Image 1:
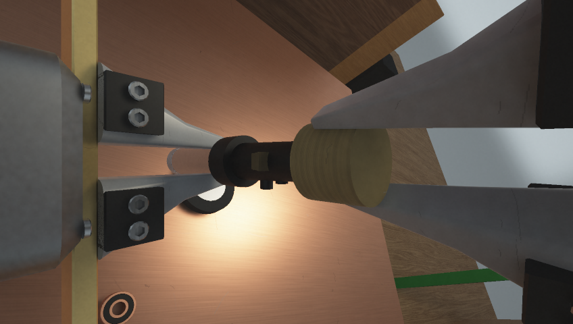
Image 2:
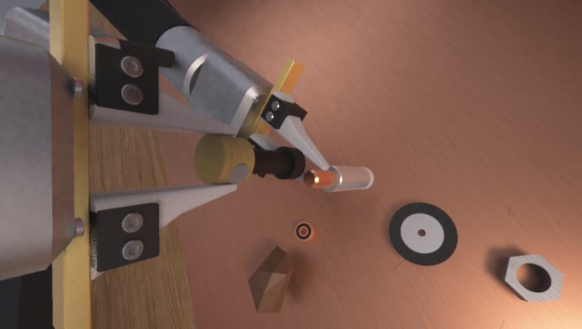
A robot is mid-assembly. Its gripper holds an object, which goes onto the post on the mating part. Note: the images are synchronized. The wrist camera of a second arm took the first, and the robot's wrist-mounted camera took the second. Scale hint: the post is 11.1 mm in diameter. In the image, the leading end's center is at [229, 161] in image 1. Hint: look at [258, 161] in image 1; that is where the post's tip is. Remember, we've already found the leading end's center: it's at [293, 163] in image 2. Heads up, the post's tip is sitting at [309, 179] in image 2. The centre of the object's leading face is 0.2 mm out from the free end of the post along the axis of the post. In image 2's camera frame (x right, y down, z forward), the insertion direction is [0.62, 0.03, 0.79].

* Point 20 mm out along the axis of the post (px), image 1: [292, 161]
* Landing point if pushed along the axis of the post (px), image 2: [293, 163]
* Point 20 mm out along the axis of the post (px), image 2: [287, 179]
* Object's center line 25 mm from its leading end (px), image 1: [272, 161]
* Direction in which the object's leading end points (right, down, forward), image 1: [-0.72, 0.00, 0.69]
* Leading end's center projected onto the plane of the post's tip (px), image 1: [229, 161]
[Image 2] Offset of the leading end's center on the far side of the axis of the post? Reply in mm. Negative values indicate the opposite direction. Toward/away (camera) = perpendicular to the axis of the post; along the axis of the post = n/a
12
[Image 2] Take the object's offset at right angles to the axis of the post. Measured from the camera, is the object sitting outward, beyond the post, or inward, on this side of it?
Outward
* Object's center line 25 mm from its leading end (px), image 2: [264, 161]
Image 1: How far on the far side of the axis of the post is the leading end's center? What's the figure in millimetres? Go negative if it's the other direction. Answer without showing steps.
-15
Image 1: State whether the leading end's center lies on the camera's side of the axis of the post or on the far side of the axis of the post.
Camera's side
